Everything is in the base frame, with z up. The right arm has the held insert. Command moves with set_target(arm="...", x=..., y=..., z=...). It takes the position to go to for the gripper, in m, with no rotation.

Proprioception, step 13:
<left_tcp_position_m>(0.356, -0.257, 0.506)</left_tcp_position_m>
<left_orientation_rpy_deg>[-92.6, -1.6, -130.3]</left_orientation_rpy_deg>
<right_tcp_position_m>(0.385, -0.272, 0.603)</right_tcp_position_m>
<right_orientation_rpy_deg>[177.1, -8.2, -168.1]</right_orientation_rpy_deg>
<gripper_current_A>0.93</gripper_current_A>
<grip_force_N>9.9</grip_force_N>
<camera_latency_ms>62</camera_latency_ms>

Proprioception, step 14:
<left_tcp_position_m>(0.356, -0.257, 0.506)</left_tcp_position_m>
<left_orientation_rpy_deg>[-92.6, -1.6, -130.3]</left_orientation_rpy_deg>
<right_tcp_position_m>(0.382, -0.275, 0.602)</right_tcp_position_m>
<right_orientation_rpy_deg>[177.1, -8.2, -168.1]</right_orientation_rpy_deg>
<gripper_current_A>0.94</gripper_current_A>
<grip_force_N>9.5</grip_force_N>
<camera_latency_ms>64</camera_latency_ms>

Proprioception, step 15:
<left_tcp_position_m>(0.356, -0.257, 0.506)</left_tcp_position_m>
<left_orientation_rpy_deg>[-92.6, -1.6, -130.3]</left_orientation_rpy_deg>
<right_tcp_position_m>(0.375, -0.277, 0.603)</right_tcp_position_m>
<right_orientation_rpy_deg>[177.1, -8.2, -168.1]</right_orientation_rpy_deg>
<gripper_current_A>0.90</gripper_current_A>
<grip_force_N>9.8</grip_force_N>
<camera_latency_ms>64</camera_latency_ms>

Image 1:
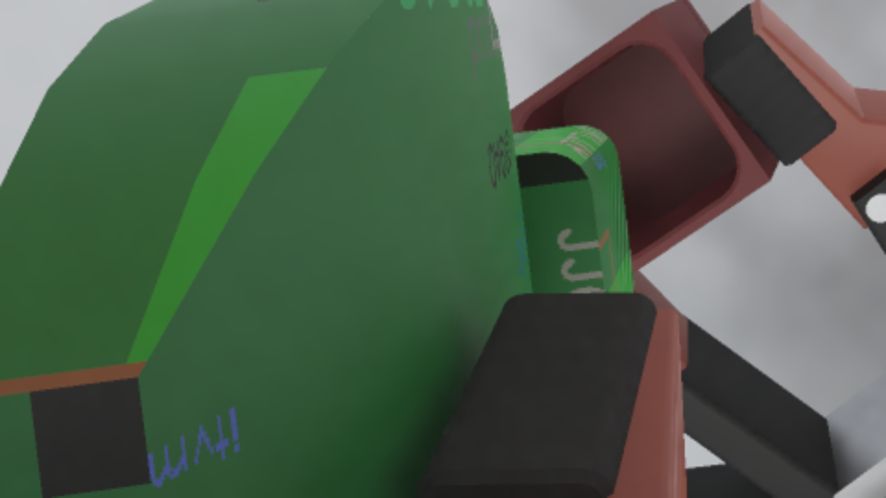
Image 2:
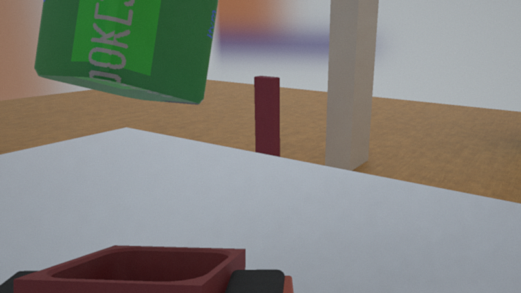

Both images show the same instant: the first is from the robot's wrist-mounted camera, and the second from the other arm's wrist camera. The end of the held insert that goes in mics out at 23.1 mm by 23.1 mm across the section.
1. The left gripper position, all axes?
(0.356, -0.257, 0.506)
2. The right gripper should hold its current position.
set_target(arm="right", x=0.375, y=-0.277, z=0.603)
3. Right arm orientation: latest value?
[177.1, -8.2, -168.1]
